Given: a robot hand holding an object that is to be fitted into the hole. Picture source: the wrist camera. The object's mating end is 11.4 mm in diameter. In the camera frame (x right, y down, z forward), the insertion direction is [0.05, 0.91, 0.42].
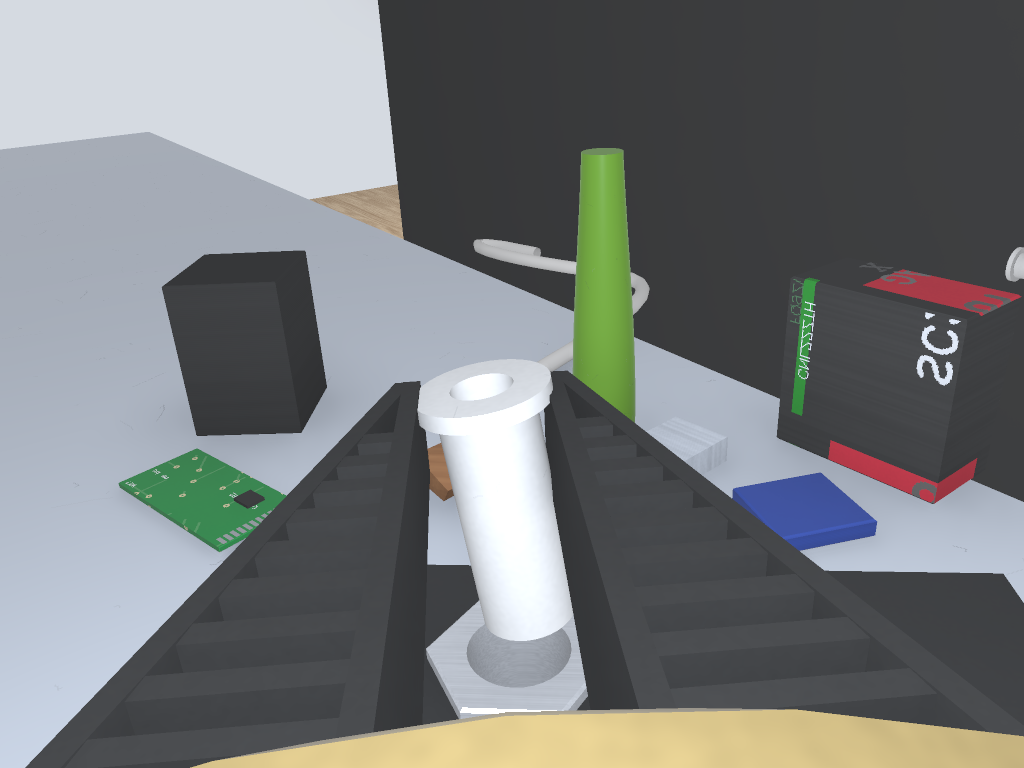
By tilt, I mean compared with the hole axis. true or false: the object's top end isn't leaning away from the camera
false

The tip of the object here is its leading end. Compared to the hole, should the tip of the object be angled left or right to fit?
Left.

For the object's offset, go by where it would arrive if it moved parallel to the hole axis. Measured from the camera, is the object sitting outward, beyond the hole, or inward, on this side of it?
Outward

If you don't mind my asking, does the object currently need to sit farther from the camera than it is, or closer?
closer

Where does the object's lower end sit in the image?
(529, 609)

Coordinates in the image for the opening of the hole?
(518, 648)

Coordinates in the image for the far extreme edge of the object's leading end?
(527, 582)

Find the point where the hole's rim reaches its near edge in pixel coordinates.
(520, 687)

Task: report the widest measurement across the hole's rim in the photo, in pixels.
105 px

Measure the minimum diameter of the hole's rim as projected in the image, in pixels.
73 px

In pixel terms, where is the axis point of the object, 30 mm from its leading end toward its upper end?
(481, 387)

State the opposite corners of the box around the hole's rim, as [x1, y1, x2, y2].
[466, 614, 571, 687]

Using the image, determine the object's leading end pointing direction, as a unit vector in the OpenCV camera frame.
[0.18, 0.91, 0.37]

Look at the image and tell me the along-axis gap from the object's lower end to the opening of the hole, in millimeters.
5 mm

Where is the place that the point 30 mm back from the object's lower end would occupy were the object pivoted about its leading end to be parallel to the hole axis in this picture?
(517, 387)

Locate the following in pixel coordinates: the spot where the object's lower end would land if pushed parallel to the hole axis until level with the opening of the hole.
(531, 638)
